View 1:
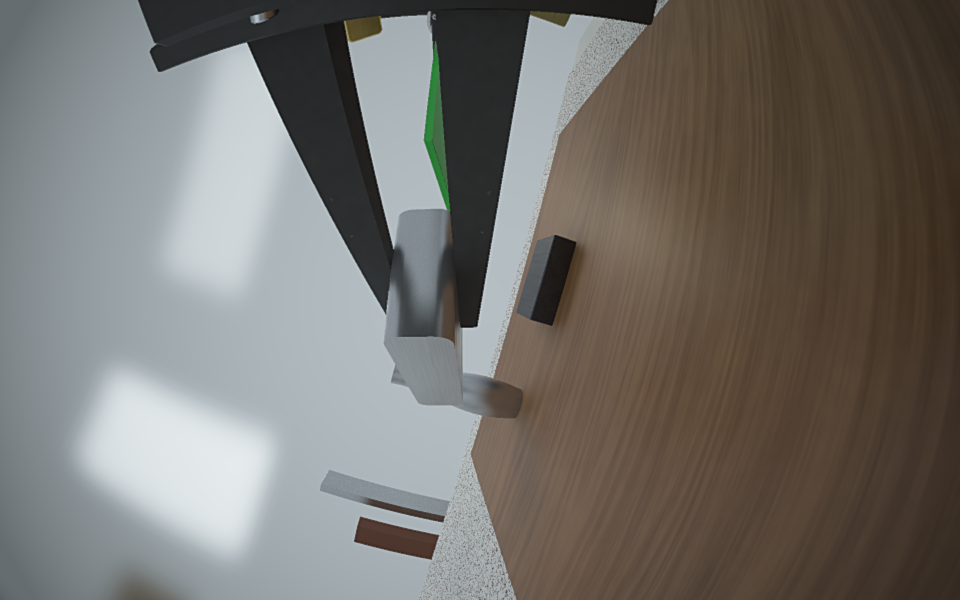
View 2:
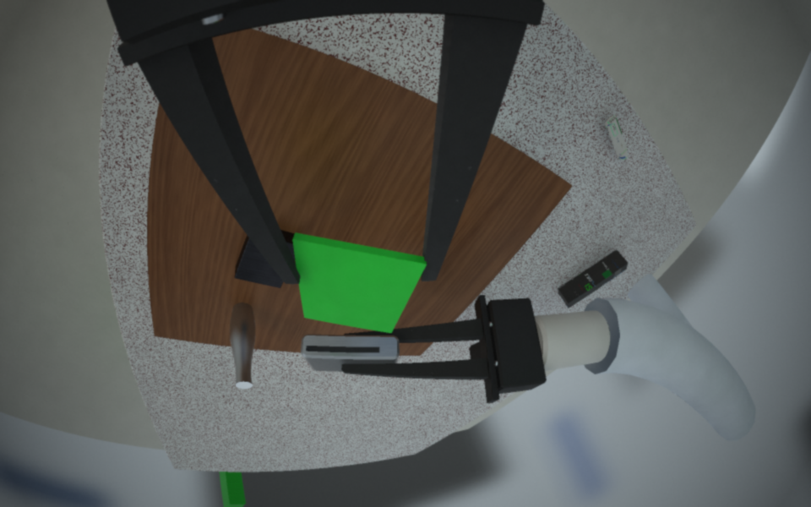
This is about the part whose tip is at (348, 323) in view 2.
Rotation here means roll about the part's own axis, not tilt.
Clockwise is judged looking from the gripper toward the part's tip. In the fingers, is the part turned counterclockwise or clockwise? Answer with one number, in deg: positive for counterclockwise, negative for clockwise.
-7
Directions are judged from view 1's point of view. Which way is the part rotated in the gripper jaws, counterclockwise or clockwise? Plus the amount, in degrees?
counterclockwise, 7 degrees
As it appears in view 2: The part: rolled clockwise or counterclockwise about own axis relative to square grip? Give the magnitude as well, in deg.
clockwise, 7 degrees
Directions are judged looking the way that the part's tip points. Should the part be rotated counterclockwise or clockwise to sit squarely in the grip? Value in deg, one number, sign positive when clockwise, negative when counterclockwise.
-7
